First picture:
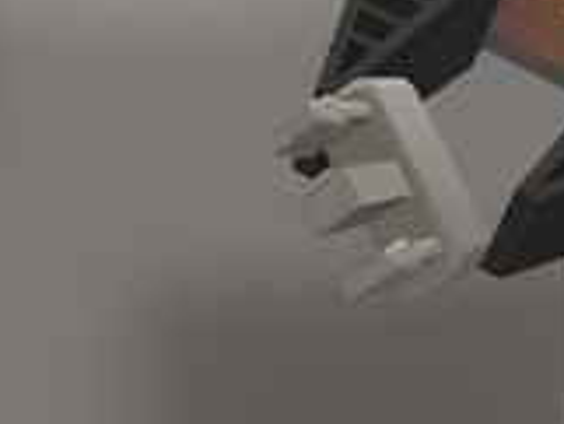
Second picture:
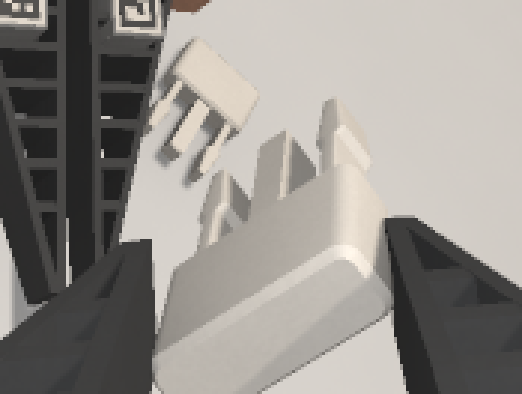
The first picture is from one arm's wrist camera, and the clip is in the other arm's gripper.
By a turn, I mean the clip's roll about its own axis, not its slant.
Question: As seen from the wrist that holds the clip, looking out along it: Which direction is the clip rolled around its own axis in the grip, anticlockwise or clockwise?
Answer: Anticlockwise
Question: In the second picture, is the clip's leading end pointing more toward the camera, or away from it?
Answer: Away
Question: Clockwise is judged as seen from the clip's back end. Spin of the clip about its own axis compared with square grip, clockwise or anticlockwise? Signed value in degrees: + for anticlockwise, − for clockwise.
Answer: 32
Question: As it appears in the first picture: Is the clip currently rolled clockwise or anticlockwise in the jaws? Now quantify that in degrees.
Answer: Clockwise, 32°
